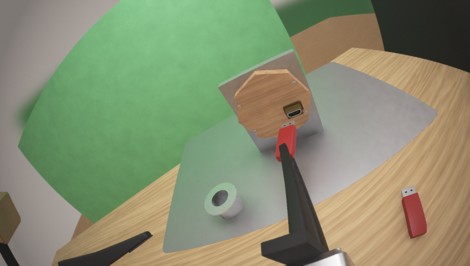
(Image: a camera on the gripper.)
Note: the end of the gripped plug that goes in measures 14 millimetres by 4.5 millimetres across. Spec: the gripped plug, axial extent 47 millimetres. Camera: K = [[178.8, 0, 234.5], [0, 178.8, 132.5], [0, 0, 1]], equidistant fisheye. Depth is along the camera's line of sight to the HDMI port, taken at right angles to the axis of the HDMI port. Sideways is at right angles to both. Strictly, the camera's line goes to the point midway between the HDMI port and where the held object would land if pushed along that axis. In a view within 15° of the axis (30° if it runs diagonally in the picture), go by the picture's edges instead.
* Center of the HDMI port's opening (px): (294, 113)
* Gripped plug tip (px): (288, 123)
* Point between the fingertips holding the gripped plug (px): (285, 149)
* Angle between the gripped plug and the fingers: 19°
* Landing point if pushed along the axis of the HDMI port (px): (286, 115)
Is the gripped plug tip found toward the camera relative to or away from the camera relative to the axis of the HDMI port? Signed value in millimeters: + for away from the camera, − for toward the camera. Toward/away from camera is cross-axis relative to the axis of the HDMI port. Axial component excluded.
0
